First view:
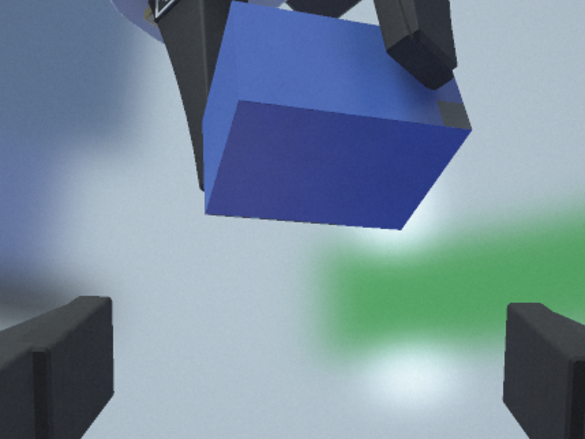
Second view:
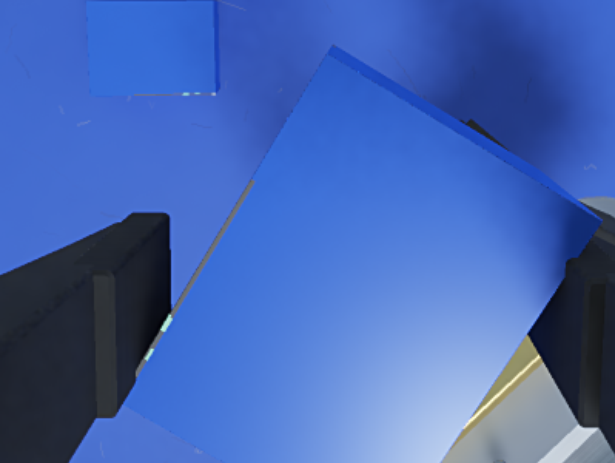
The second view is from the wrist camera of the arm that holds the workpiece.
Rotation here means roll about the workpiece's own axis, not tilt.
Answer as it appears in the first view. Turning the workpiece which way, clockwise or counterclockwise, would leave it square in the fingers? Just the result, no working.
clockwise

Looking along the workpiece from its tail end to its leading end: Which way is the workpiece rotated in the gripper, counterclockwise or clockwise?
clockwise

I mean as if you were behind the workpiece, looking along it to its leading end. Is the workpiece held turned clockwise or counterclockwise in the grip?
clockwise

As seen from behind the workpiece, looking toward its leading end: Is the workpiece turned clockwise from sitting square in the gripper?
yes
